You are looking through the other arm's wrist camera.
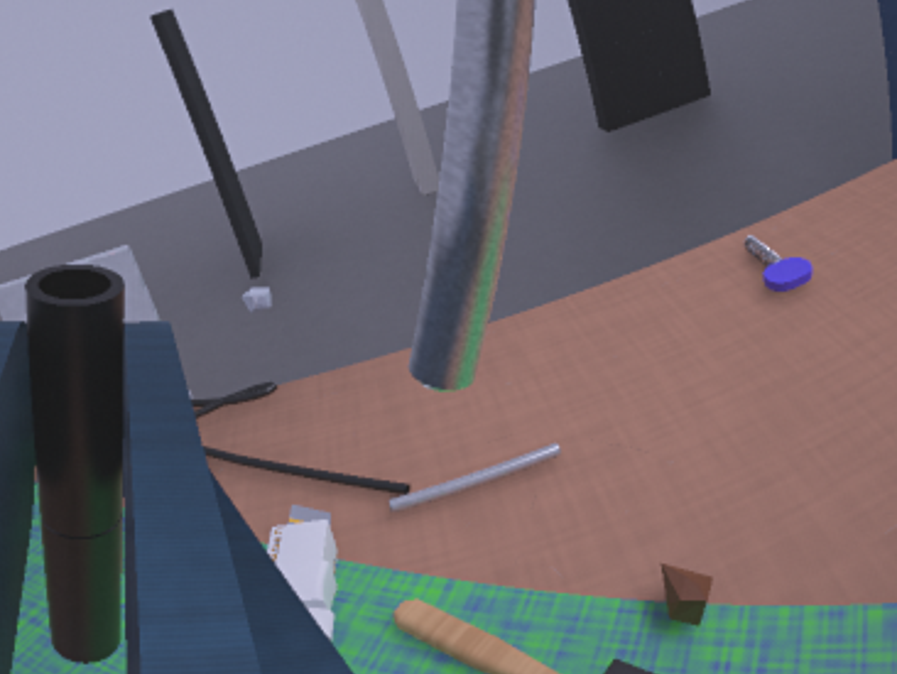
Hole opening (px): [74, 283]
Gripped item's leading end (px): [440, 377]
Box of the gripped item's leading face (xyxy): [414, 363, 466, 392]
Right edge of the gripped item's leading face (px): [465, 378]
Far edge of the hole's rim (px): [83, 269]

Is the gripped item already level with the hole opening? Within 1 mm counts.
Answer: Yes
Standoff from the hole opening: 0.1 mm
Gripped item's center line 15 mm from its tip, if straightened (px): [475, 196]
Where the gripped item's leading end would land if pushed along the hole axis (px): [440, 379]

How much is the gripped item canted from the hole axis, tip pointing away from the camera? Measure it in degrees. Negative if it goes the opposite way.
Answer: 0

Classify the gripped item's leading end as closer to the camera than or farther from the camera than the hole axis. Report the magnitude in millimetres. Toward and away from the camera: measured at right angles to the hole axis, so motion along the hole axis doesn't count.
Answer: 12.9 mm closer

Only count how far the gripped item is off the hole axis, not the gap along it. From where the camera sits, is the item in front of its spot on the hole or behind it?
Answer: in front
